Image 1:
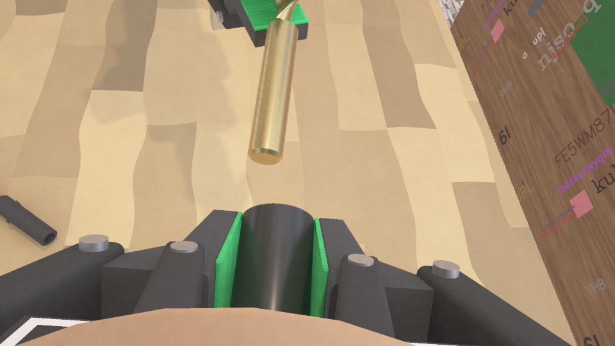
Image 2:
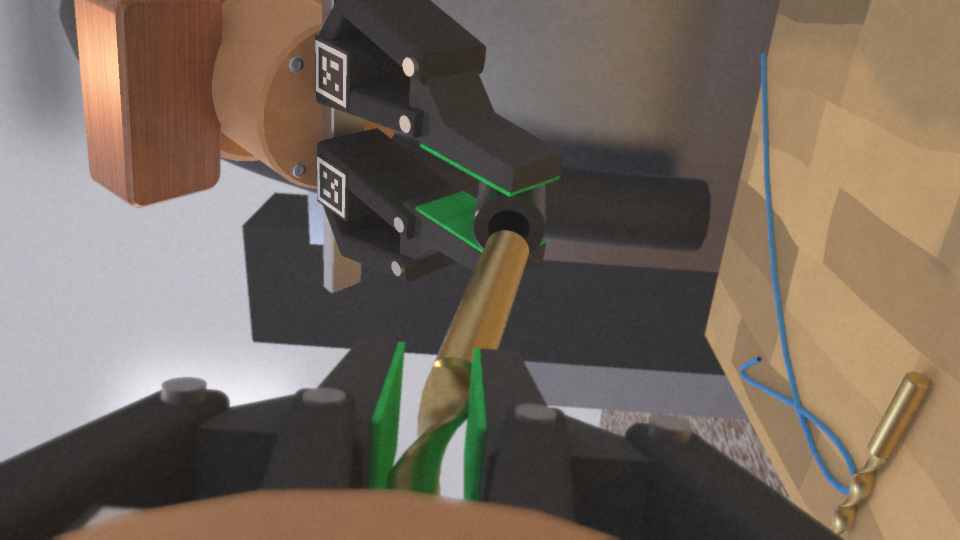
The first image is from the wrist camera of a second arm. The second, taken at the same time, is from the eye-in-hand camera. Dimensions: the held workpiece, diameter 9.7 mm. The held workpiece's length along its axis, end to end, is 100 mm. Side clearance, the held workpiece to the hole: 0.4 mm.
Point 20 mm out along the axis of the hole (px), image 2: (504, 272)
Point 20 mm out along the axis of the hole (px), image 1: (284, 153)
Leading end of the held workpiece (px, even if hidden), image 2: (508, 247)
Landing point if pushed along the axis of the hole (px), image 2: (511, 210)
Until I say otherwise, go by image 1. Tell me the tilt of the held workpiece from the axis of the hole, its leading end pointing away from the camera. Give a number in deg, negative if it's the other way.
9
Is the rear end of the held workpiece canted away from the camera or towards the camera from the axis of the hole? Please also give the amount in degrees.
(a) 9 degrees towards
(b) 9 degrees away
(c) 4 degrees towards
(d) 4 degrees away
a
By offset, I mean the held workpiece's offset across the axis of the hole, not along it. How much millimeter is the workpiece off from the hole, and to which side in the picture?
5.1 mm to the left
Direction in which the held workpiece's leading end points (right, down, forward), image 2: [0.23, -0.54, 0.81]
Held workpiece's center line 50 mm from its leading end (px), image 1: (285, 15)
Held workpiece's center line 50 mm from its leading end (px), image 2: (448, 404)
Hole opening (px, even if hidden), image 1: (278, 219)
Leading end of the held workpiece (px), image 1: (264, 159)
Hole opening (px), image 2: (508, 228)
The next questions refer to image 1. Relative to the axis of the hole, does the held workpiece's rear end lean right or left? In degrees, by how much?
Right, 1 degree
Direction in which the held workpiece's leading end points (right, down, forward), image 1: [-0.09, 0.92, -0.38]
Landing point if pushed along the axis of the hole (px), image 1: (258, 217)
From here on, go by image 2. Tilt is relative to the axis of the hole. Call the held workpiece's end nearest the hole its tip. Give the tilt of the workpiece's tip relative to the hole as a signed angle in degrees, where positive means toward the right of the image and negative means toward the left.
+9°
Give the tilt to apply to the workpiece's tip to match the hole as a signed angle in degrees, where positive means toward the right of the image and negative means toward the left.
-9°
